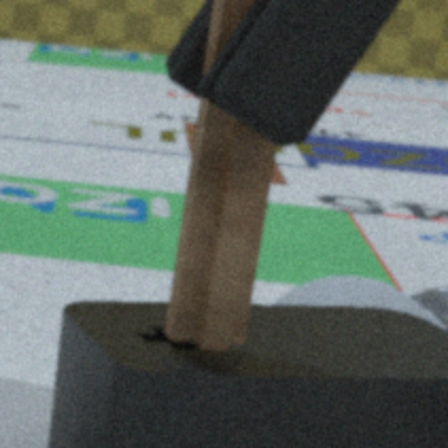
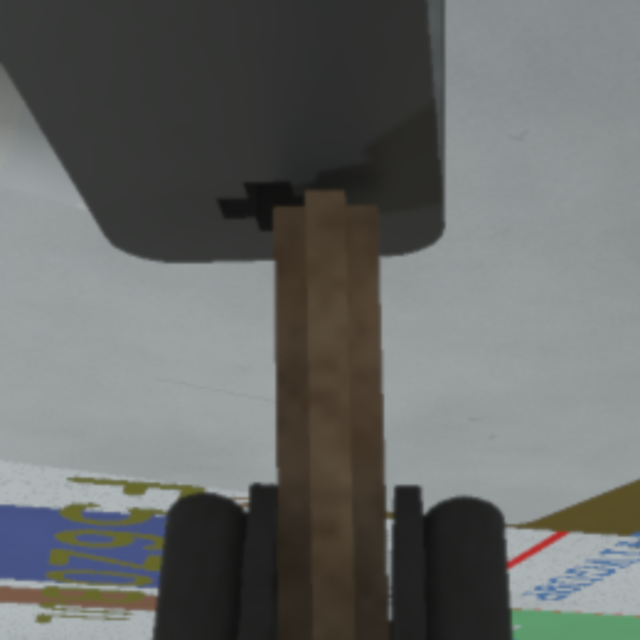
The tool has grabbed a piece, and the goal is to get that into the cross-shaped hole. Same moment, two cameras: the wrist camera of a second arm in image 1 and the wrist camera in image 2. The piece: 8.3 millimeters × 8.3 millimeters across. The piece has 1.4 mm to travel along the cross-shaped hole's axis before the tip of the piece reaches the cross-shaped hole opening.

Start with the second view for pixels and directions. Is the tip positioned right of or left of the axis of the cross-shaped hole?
Right
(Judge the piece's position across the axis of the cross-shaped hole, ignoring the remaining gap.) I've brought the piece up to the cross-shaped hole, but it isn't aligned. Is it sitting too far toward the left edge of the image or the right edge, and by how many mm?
The right edge, 4.2 mm
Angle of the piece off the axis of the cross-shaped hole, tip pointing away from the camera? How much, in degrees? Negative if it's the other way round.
1
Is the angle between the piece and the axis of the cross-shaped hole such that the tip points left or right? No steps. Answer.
Left
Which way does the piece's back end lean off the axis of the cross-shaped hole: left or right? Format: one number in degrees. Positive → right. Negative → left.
2
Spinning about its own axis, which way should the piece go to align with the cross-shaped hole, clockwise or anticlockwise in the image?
It should go anticlockwise.
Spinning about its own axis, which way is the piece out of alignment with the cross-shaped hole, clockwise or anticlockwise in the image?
It's out clockwise.
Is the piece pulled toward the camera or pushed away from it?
pulled
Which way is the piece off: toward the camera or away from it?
Toward the camera, 1.9 mm.
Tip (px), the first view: (204, 337)
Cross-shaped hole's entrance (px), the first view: (177, 338)
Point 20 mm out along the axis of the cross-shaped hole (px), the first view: (200, 165)
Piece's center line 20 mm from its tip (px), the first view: (232, 161)
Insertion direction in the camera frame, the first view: [-0.08, 0.96, 0.28]
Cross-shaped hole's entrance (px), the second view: (274, 207)
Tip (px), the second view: (325, 214)
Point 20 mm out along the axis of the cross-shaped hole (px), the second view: (268, 443)
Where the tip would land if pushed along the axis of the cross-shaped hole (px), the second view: (326, 198)
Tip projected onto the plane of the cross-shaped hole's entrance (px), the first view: (202, 349)
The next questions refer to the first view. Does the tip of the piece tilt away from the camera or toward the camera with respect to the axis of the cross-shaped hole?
Away
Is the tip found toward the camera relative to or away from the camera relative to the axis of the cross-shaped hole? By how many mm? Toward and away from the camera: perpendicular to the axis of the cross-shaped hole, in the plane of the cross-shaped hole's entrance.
Toward, 3.5 mm
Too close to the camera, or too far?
Too close.
